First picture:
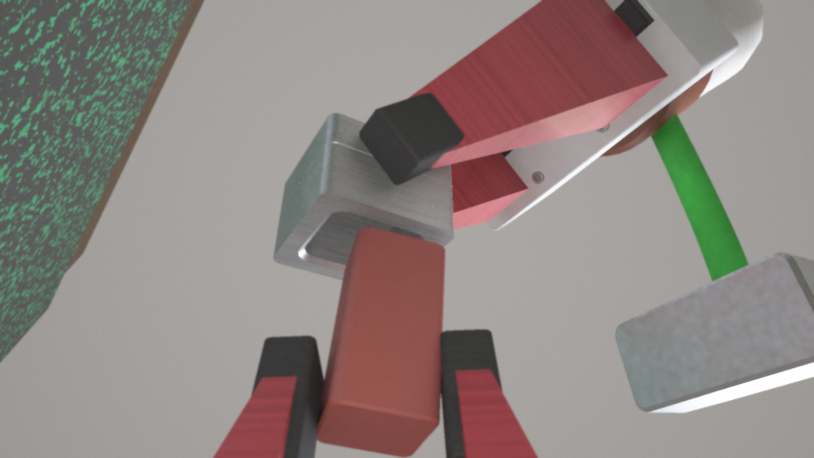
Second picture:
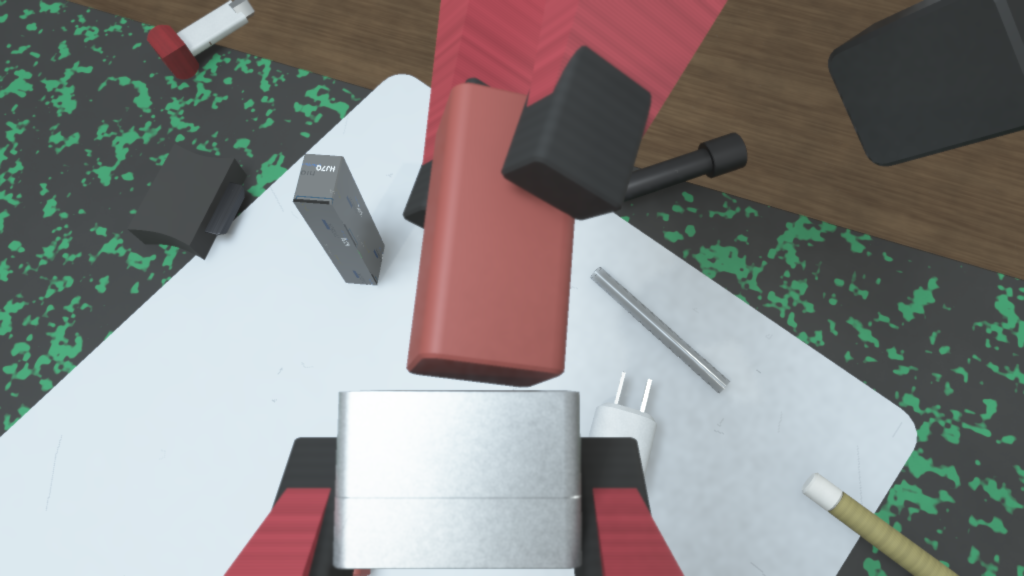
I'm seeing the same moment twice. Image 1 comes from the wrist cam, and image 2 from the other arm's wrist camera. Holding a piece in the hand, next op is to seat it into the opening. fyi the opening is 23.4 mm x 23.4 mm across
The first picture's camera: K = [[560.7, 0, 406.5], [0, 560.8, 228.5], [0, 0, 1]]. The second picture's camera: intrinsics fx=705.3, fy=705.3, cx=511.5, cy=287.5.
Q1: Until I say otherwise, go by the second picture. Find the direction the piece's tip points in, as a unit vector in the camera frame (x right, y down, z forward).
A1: [-0.09, 0.96, -0.26]
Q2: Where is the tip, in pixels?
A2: x=480, y=374
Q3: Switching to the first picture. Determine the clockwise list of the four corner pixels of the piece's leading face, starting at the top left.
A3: x=362, y=225, x=446, y=245, x=420, y=292, x=345, y=275
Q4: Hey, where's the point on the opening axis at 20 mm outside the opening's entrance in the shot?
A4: x=356, y=323
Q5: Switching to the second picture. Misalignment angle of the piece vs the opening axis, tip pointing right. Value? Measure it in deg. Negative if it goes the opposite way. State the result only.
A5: -5
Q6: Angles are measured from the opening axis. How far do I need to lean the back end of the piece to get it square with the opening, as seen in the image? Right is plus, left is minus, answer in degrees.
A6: -5°
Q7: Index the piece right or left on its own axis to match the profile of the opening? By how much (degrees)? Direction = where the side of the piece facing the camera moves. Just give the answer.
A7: 14° left
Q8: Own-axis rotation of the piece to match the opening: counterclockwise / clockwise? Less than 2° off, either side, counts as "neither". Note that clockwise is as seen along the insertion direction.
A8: Clockwise
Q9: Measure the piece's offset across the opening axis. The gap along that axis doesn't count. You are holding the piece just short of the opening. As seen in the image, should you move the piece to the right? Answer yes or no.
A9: No
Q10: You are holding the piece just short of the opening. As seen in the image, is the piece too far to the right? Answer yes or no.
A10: Yes
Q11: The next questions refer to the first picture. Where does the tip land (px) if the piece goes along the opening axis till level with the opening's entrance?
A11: x=393, y=251
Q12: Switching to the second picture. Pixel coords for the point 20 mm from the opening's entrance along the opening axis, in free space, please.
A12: x=467, y=271
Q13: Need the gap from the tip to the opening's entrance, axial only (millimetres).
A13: 2.6
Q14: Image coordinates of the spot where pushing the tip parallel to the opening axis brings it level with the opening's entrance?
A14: x=480, y=391
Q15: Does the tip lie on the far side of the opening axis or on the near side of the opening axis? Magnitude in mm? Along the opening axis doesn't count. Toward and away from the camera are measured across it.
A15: 7.9 mm to the near side
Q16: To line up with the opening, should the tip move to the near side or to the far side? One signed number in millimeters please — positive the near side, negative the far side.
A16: -7.9
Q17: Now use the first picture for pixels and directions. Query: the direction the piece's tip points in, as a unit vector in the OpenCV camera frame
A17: [0.07, -0.74, 0.66]
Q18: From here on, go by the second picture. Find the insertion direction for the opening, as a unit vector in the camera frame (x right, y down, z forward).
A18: [0.00, 0.99, -0.13]
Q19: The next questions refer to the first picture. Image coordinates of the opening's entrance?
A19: x=360, y=248
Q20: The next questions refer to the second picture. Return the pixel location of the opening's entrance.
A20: x=466, y=390
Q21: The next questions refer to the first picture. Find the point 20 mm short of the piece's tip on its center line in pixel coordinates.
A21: x=385, y=330
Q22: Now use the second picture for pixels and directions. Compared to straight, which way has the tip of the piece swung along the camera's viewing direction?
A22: Toward the camera
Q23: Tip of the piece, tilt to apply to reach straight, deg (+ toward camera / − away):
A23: -7°
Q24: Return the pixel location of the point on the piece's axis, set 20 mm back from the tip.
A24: x=493, y=251
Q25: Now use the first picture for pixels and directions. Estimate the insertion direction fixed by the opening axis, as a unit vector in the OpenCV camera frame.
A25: [0.00, -0.83, 0.55]
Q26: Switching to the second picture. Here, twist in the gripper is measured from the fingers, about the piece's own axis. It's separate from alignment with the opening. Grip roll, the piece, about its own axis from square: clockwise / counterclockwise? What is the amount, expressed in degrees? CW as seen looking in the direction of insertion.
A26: 18° clockwise
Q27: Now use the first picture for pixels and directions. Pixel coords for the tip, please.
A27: x=393, y=260
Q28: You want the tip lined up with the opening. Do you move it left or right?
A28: Left
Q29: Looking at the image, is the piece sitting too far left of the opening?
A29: No
